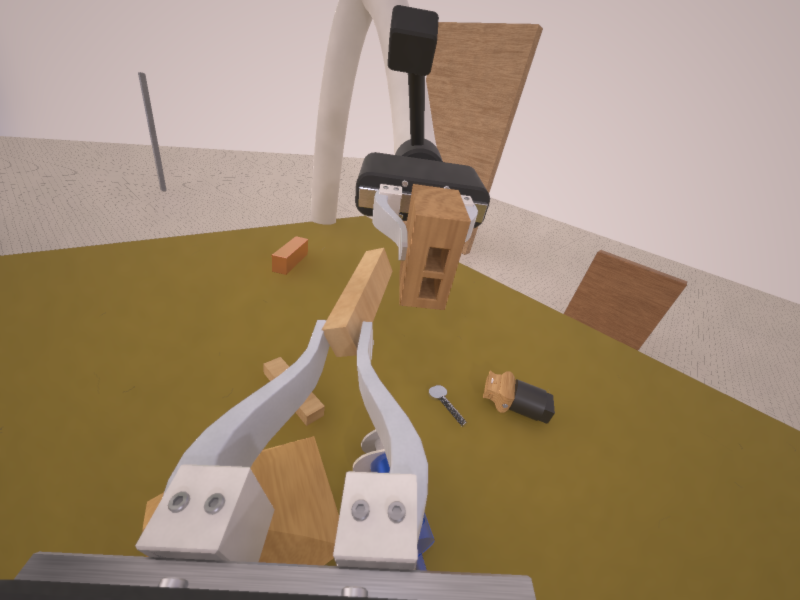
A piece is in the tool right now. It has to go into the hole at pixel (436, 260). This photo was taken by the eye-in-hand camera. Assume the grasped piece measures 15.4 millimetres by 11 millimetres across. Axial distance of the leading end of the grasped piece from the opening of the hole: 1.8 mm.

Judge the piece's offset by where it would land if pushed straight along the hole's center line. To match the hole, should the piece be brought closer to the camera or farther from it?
Farther

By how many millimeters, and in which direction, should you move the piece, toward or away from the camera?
2.3 mm away from the camera

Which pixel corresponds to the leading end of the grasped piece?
(379, 261)

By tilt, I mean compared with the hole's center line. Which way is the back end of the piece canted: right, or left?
It's canted left.

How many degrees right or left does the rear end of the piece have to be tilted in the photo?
10° right.

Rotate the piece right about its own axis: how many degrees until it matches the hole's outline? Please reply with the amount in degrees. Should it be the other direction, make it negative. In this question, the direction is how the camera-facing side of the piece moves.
25

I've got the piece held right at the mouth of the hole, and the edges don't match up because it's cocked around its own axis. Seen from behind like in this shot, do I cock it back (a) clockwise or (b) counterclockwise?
a

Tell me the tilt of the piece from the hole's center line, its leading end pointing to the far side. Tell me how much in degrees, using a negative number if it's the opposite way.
3

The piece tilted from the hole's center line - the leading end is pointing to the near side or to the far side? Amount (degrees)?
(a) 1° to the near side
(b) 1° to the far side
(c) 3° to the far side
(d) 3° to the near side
c

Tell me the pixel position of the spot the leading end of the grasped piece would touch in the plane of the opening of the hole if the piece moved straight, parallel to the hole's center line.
(379, 259)

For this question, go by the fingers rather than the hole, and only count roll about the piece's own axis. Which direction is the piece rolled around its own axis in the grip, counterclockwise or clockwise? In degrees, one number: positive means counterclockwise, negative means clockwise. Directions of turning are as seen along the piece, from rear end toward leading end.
18

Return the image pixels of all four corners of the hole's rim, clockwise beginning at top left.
(429, 247), (449, 250), (443, 273), (424, 271)

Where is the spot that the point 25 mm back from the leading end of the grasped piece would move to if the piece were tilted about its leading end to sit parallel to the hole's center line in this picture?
(376, 287)

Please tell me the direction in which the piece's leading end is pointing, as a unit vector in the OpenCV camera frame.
[0.18, -0.59, 0.79]

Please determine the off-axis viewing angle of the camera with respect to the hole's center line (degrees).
32°

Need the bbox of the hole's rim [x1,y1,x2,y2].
[424, 247, 449, 273]
